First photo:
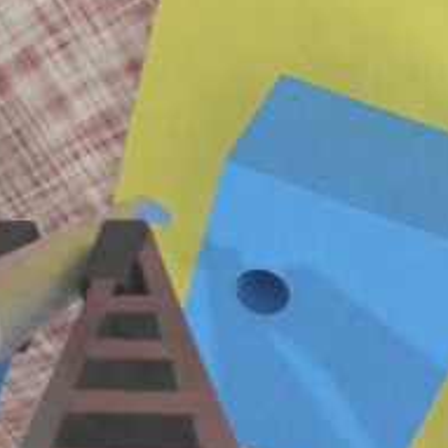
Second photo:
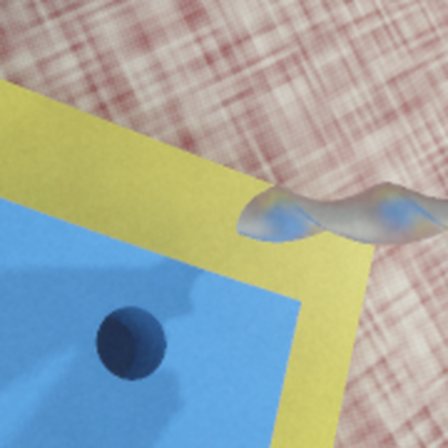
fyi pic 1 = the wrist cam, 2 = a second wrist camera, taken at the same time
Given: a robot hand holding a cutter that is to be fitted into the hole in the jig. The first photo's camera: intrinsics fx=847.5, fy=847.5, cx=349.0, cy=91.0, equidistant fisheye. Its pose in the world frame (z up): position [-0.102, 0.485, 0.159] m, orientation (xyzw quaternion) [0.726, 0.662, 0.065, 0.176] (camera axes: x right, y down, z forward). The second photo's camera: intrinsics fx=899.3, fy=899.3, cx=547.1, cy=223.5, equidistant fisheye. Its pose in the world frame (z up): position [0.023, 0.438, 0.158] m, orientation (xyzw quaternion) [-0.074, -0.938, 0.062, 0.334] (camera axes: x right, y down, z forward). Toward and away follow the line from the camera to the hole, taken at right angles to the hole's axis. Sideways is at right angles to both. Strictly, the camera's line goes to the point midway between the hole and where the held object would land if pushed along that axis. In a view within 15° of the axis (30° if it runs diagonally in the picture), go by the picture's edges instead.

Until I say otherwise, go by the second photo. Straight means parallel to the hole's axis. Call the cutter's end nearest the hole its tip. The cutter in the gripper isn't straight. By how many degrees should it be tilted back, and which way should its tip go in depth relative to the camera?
16.8°, tip away from the camera

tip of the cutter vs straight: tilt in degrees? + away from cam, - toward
-16.8°
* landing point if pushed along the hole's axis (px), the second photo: (242, 218)
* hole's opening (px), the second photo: (131, 343)
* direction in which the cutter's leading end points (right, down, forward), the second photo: [-0.86, -0.01, 0.51]

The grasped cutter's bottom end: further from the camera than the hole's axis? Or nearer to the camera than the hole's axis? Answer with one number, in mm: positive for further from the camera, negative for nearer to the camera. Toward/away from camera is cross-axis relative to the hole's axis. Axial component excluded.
26

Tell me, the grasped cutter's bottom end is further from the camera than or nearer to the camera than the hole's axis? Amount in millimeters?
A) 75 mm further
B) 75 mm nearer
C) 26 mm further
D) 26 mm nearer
C
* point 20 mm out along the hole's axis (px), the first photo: (238, 349)
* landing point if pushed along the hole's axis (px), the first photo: (161, 199)
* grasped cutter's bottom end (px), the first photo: (152, 211)
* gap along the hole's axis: 5 mm
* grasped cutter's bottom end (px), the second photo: (253, 213)
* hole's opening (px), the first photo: (261, 292)
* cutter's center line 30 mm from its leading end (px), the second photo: (391, 213)
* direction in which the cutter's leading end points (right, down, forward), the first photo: [-0.03, 0.02, 1.00]
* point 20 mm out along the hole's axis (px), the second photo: (160, 336)

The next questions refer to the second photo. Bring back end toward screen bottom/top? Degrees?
Toward screen top, 16.1°
